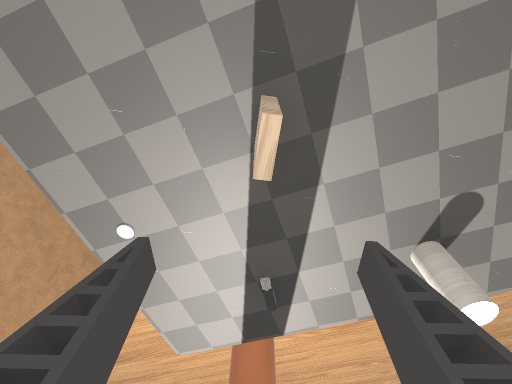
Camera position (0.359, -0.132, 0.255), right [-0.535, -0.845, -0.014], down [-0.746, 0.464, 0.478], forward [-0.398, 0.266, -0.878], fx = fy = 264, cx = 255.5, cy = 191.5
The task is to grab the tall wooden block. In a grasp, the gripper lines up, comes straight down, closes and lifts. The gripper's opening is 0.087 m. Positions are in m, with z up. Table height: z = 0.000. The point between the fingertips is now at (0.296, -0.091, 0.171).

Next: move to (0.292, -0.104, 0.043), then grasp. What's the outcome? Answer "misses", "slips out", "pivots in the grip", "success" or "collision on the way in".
success
